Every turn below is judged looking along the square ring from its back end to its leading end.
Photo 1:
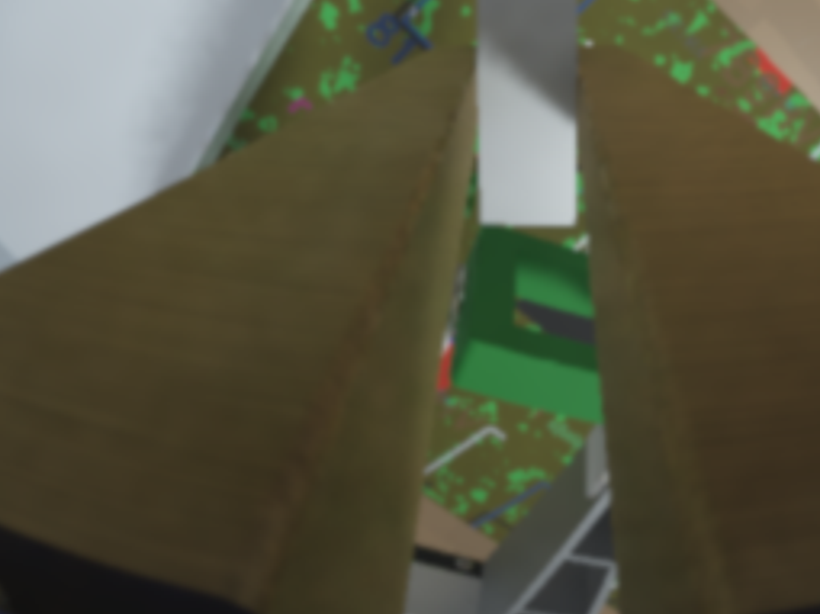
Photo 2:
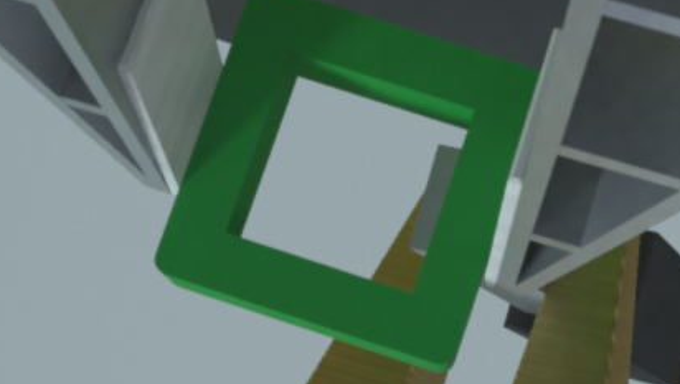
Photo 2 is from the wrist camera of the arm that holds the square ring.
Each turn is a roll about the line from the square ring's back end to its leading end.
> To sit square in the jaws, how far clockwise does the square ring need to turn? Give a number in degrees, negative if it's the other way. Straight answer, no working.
-2
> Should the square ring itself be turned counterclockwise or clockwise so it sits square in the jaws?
counterclockwise
